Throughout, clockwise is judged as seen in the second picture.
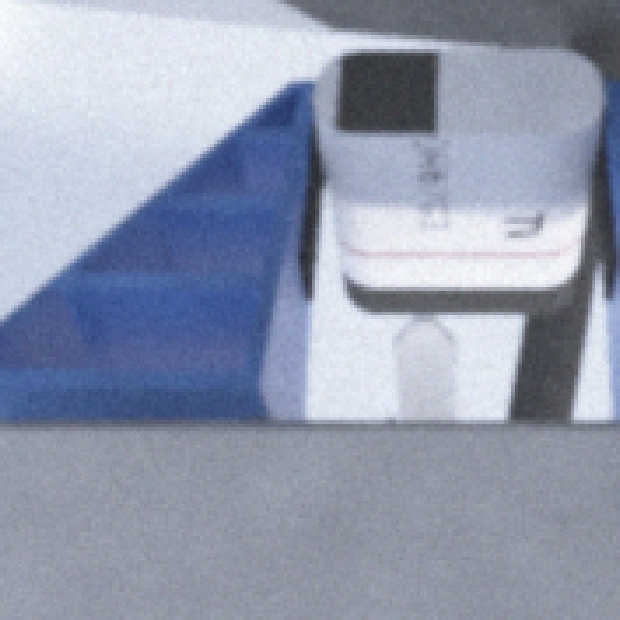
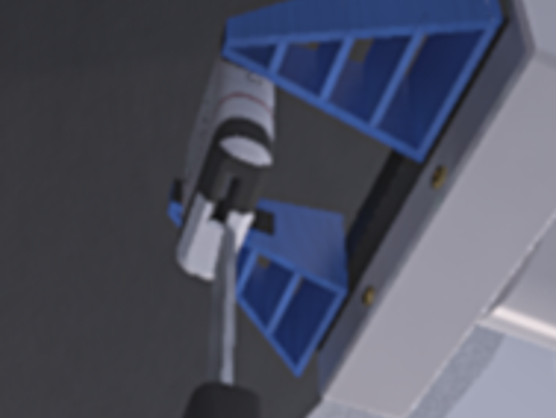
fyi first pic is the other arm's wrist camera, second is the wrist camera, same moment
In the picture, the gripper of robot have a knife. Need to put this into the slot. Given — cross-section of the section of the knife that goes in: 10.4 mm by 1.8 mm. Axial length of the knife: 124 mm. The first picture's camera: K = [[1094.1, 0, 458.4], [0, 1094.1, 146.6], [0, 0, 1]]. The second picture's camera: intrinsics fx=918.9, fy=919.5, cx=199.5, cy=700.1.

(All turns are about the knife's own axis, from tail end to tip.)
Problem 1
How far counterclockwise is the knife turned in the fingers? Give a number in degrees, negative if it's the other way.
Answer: -16.7
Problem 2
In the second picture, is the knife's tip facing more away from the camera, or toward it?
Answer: Away
